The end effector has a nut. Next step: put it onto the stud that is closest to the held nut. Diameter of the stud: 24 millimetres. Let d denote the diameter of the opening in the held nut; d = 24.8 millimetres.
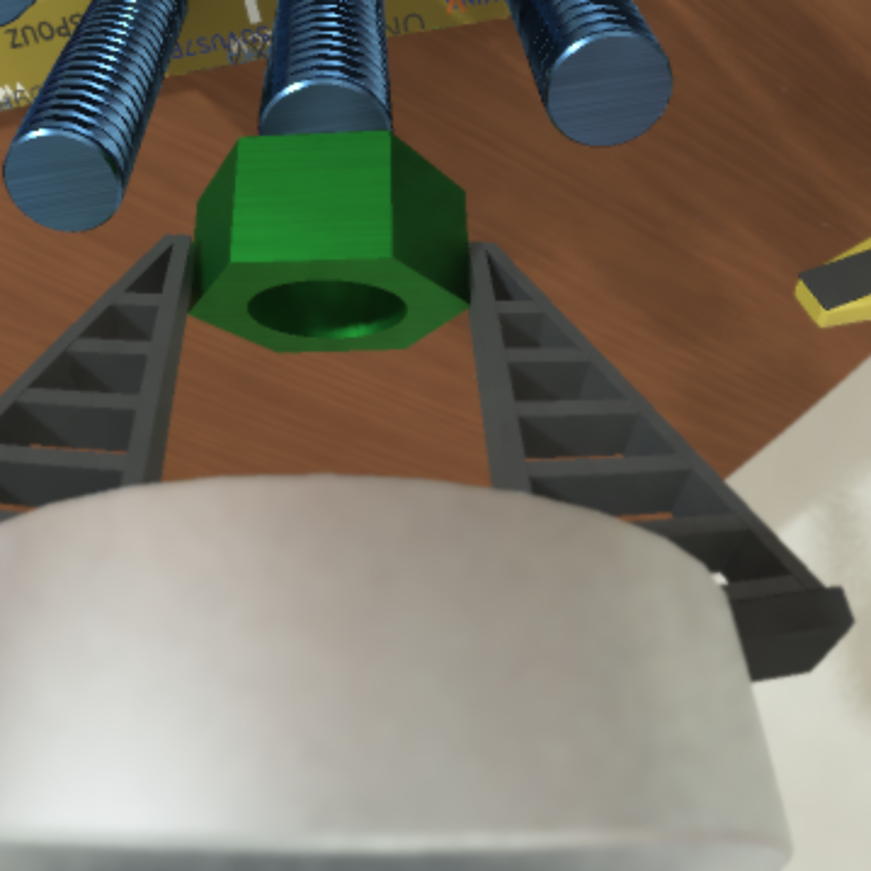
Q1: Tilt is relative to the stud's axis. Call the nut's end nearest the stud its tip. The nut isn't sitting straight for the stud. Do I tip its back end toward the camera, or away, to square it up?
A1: Toward
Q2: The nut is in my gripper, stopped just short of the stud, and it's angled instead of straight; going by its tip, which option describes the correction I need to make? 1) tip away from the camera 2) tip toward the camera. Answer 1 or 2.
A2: 1
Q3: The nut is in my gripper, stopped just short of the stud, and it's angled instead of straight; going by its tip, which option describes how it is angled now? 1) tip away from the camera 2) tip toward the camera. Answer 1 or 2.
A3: 2
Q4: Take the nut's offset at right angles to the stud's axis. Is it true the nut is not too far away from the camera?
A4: No
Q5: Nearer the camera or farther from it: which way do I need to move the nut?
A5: Nearer the camera.
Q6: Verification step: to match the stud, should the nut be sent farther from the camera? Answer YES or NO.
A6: NO
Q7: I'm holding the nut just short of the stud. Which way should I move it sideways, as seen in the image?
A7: Left.
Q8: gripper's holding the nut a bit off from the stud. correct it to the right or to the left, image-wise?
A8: to the left
